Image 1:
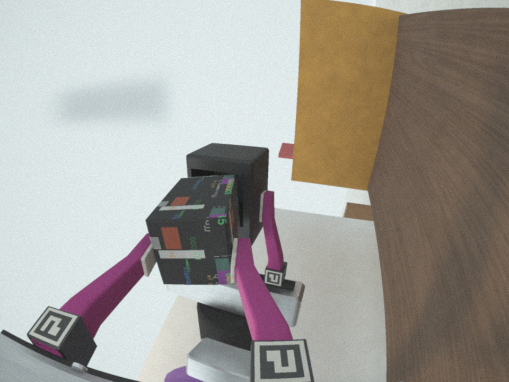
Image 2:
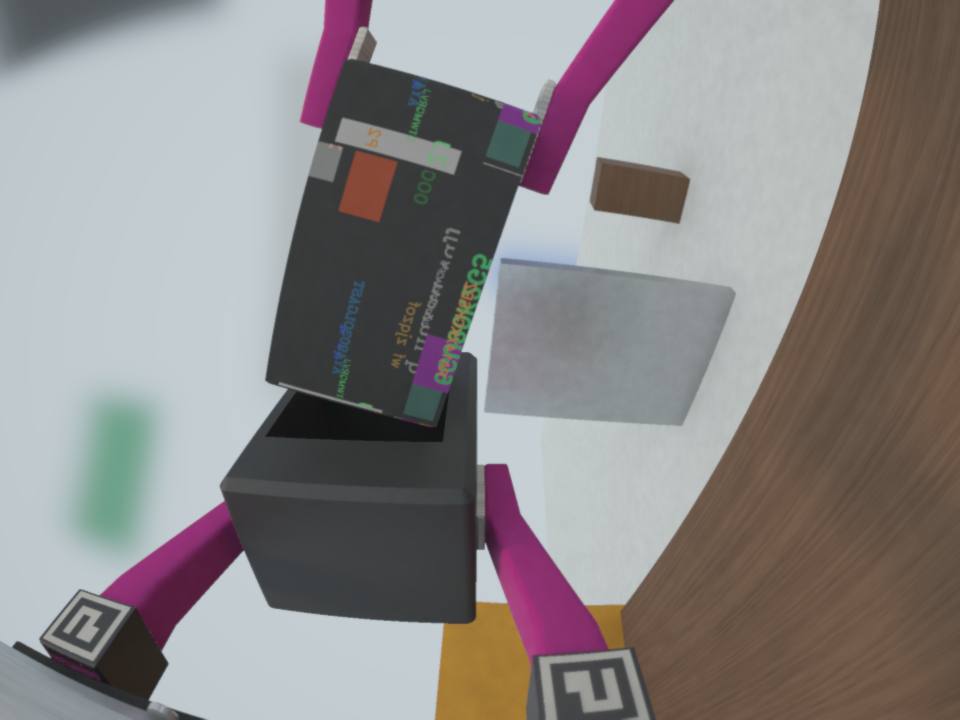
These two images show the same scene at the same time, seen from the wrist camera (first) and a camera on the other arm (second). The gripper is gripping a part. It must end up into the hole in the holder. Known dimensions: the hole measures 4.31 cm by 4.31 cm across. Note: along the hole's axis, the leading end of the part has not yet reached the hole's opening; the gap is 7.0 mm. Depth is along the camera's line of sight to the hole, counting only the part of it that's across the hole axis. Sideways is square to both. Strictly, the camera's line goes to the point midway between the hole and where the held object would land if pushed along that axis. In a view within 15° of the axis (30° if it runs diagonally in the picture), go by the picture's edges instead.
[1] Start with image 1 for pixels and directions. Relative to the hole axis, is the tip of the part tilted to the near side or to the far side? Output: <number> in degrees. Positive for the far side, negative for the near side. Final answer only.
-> 16
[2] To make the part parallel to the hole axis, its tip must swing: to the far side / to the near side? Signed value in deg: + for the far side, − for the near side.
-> -16
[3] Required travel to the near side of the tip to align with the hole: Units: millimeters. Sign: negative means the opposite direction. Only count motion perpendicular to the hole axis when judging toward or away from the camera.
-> 1.0
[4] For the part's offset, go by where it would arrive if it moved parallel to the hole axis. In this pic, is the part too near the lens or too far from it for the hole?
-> Too far
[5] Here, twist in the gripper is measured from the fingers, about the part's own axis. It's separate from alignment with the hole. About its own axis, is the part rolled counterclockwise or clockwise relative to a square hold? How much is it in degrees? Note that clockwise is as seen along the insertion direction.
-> 5° counterclockwise
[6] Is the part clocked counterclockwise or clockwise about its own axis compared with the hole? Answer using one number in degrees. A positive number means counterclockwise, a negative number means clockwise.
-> 5
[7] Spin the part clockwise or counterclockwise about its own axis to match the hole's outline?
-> Clockwise
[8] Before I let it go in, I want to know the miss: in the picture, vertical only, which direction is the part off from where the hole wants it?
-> Up
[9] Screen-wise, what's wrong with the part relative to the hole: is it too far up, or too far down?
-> It's too far up on the screen.
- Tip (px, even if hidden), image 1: [211, 201]
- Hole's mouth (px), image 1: [216, 198]
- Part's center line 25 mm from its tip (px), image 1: [205, 215]
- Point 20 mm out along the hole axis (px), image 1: [204, 209]
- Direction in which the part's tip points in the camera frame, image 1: [-0.01, -0.34, 0.94]
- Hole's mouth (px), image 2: [368, 396]
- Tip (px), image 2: [360, 372]
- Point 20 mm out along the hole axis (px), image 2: [360, 325]
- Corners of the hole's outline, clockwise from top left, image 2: [316, 362], [452, 363], [442, 442], [264, 436]
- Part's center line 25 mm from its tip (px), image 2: [384, 282]
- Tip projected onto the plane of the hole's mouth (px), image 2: [363, 396]
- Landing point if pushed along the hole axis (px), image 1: [215, 197]
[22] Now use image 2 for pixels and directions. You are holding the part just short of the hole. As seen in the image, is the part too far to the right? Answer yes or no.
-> No
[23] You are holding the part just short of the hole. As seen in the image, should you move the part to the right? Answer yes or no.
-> Yes
